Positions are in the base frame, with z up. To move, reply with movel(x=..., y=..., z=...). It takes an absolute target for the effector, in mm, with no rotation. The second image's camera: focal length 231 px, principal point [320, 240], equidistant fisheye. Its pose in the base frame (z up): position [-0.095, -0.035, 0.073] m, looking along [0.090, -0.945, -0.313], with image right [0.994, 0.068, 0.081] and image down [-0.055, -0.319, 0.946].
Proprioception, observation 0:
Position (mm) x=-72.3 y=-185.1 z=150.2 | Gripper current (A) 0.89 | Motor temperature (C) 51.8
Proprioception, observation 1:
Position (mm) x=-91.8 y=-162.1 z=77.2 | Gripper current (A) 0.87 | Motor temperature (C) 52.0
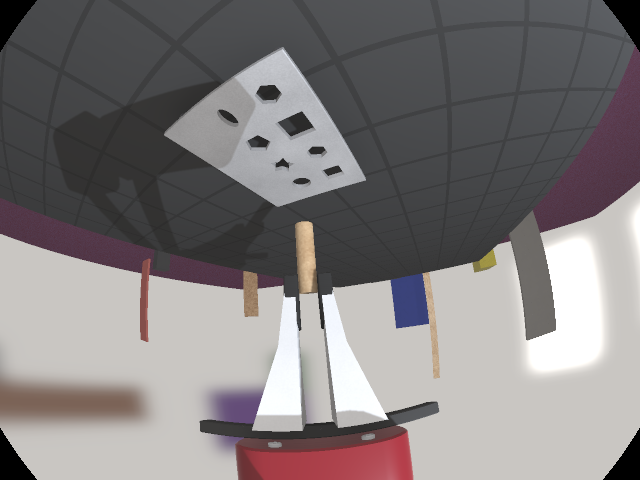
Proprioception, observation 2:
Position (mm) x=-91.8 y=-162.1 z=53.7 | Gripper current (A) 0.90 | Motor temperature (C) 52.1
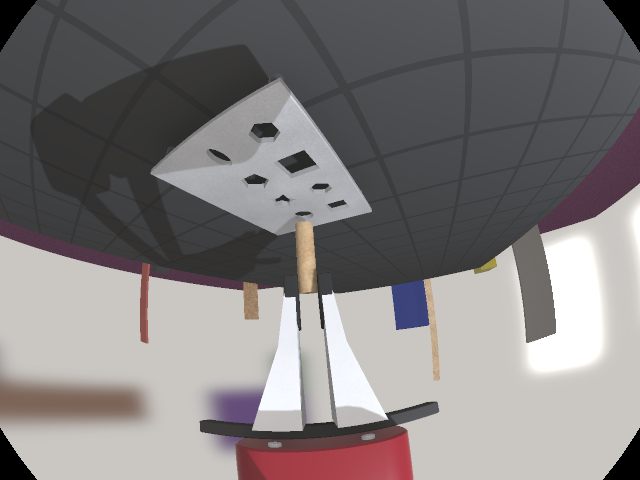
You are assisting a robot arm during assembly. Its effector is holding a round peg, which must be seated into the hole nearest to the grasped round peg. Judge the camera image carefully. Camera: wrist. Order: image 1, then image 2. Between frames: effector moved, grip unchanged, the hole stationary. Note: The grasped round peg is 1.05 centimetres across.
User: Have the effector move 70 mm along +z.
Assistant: movel(x=-91.8, y=-162.1, z=123.7)
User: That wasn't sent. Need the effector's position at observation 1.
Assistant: x=-91.8 y=-162.1 z=77.2
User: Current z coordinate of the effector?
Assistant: 53.7 mm
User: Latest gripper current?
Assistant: 0.90 A
